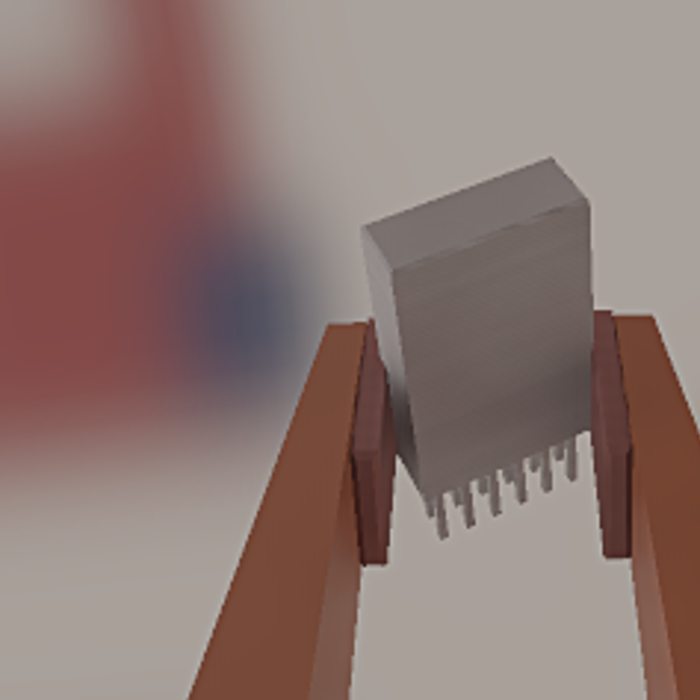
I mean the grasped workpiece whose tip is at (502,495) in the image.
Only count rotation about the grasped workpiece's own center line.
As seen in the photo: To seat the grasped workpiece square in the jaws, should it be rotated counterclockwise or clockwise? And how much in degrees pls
25.3° clockwise
